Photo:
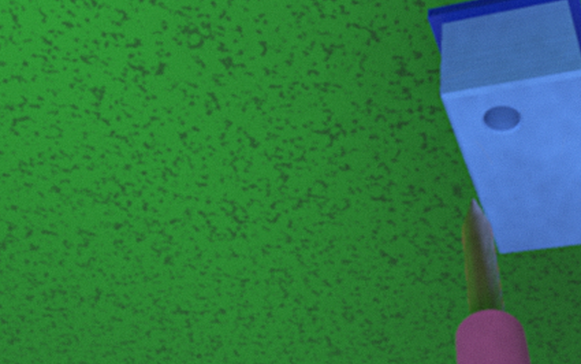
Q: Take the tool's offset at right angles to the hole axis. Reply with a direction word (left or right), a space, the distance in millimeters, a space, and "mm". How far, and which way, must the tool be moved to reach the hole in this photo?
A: right 7.1 mm
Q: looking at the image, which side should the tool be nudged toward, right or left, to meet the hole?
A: right
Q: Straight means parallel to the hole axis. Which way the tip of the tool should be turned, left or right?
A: It should be turned to the right.
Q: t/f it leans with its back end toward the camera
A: true
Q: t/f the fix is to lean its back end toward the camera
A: false
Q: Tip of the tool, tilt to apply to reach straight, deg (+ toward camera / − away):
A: 17°
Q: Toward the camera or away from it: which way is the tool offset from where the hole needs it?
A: Toward
